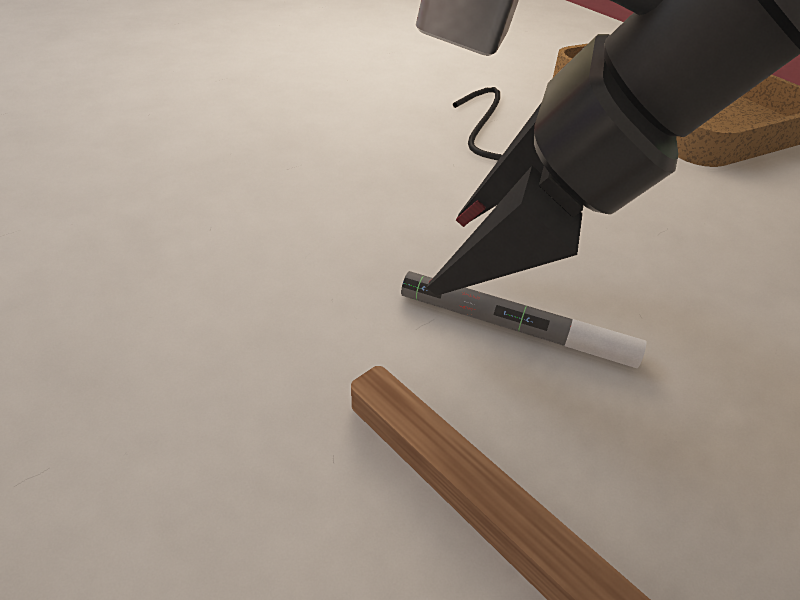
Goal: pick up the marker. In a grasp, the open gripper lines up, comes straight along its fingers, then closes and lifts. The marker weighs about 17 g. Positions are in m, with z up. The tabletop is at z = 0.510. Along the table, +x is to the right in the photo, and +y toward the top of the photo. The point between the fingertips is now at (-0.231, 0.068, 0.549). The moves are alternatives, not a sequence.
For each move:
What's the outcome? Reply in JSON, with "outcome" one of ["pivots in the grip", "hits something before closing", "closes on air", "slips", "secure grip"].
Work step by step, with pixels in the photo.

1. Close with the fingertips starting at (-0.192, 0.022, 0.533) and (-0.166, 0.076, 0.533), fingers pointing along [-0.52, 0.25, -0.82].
Open fingertips: (523, 331) and (552, 267)
Their height above the table: 0.023 m
Way in: clear.
Between the pads: nothing. They close 0.006 m short of it.
Answer: {"outcome": "closes on air"}

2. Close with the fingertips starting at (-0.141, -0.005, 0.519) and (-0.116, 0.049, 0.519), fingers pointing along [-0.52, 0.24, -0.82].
Open fingertips: (626, 391) and (639, 317)
Their height above the table: 0.009 m
Way in: clear.
The fingers overlap it by 0.009 m from their tips.
Width at the pads: 0.015 m
Once gripped, the pads press on it head-on.
Weight: about 17 g
Center of mass: (517, 317)
The pads can hold that.
Answer: {"outcome": "secure grip"}

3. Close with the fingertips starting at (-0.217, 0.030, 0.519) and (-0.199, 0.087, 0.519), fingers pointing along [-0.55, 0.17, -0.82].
Open fingertips: (471, 337) and (491, 272)
Their height above the table: 0.009 m
Way in: clear.
The fingers overlap it by 0.011 m from their tips.
Width at the pads: 0.015 m
Once gripped, the pads press on it about 10° from head-on.
Weight: about 17 g
Center of mass: (517, 317)
The pads can hold that.
Answer: {"outcome": "secure grip"}

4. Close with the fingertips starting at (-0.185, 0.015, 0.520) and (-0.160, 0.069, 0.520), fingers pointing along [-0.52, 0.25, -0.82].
Open fingertips: (533, 357) and (559, 291)
Their height above the table: 0.010 m
Way in: clear.
The fingers overlap it by 0.010 m from their tips.
Width at the pads: 0.015 m
Once gripped, the pads press on it about 5° from head-on.
Weight: about 17 g
Center of mass: (517, 317)
The pads can hold that.
Answer: {"outcome": "secure grip"}

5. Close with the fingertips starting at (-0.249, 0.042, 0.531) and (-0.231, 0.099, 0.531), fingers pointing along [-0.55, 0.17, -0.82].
Open fingertips: (415, 305) and (441, 244)
Their height above the table: 0.021 m
Way in: clear.
Between the pads: nothing. They close 0.004 m short of it.
Answer: {"outcome": "closes on air"}

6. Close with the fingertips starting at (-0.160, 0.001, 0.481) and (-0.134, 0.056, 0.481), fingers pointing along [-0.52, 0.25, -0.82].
Open fingertips: (568, 422) and (589, 351)
Their height above the table: -0.029 m
Way in: a finger hits the table at (625, 410).
Answer: {"outcome": "hits something before closing"}
